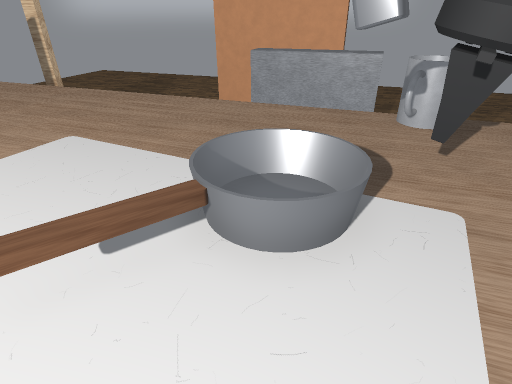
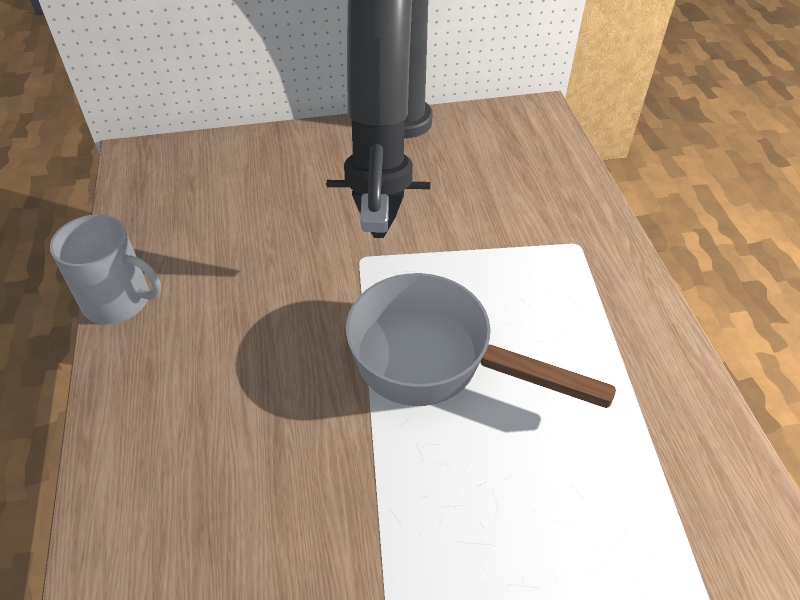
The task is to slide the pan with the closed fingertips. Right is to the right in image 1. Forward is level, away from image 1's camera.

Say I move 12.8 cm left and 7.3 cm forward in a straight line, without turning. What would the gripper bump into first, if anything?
Nothing
